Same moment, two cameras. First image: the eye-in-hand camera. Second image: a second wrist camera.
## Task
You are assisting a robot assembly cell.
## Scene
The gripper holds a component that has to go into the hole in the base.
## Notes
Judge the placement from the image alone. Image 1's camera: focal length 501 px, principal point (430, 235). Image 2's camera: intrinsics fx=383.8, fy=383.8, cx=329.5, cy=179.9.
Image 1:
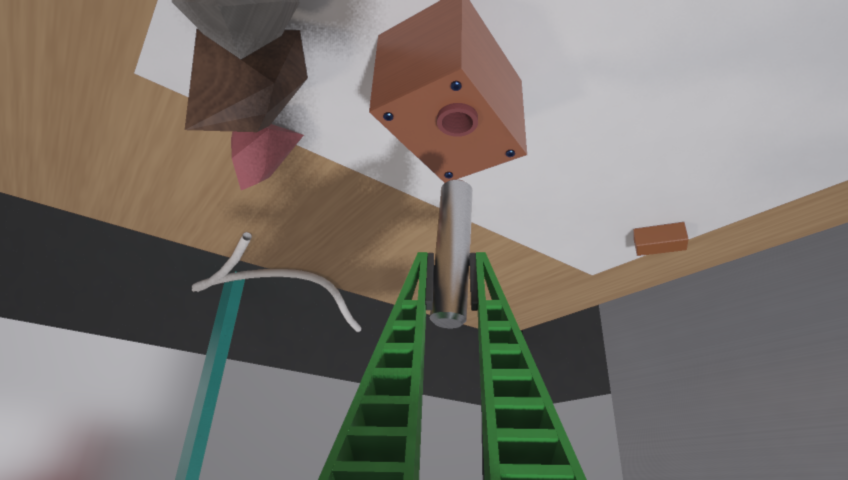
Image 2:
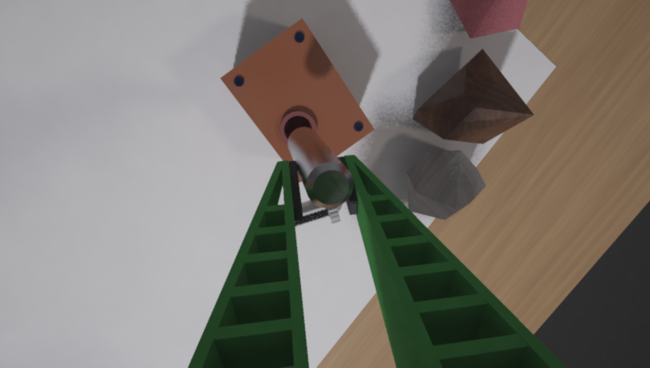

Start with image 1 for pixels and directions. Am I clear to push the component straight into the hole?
No. Tilt the component's rear end 3° right, pivoting on its leading end. Then push it straight in.

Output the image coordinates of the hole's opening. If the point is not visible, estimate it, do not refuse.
(457, 123)

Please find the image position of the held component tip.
(456, 186)

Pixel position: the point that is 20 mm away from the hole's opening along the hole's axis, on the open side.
(457, 164)

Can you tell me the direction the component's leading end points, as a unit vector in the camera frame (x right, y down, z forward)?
[0.08, -0.86, 0.50]

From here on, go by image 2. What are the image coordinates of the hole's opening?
(298, 129)

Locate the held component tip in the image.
(303, 142)

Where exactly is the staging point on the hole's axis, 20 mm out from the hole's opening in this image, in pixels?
(301, 137)

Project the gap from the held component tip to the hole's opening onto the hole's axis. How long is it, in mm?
30 mm

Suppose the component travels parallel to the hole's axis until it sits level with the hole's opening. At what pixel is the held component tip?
(298, 129)

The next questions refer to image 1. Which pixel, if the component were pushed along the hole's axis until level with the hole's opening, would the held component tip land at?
(457, 123)
